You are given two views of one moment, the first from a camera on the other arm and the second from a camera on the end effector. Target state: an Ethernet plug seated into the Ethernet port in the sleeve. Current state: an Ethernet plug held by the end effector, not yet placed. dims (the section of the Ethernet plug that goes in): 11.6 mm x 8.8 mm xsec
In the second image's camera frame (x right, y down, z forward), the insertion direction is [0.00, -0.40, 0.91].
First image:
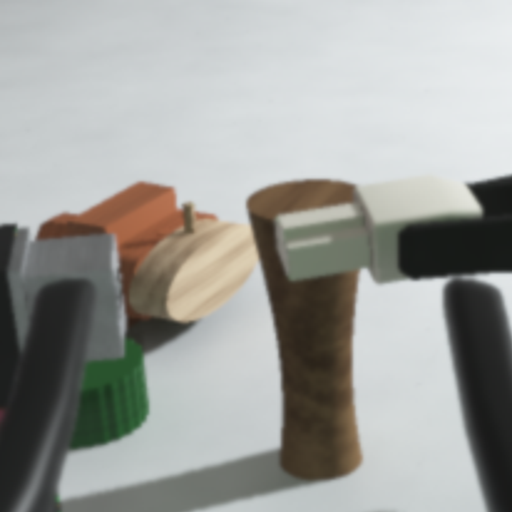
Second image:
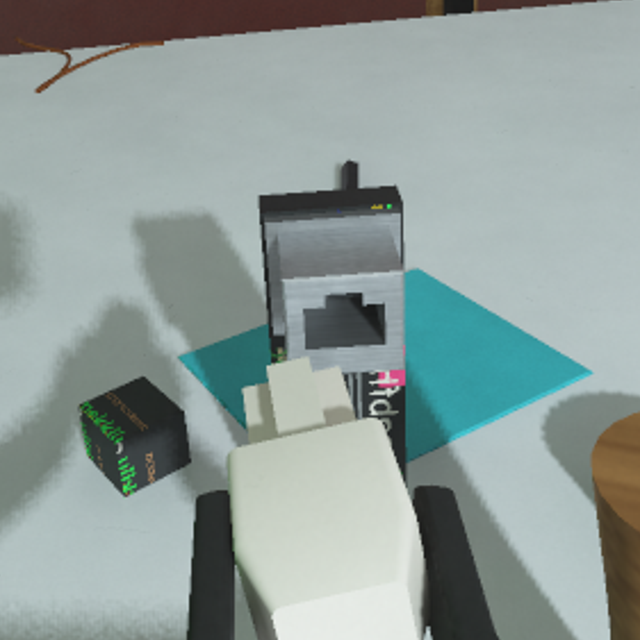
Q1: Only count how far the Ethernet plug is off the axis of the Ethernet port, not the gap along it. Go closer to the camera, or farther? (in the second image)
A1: Farther.
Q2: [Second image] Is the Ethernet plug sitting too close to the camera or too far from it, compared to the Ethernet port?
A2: Too close
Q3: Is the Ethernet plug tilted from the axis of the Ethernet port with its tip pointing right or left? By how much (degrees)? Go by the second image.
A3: 4 deg left
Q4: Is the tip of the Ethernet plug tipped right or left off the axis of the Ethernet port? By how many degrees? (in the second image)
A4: 4 deg left
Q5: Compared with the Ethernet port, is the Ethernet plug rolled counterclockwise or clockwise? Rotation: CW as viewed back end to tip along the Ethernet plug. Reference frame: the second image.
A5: counterclockwise
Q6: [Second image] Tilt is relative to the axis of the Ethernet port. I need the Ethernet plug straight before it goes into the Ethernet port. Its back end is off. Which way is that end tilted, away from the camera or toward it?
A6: Toward the camera.
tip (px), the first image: (281, 249)
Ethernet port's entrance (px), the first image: (119, 294)
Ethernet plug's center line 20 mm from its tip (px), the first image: (390, 231)
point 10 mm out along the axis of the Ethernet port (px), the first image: (173, 289)
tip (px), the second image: (296, 399)
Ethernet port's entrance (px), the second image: (344, 326)
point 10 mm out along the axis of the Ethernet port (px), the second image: (352, 364)
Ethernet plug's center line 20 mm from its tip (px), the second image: (320, 512)
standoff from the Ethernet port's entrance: 30.0 mm
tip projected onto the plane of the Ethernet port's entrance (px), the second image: (285, 276)
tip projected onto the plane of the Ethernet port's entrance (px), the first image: (113, 264)
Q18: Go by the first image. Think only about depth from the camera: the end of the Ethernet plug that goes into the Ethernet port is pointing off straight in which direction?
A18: Toward the camera
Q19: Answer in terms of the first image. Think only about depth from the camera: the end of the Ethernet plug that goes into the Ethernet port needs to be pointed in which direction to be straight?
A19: Away from the camera
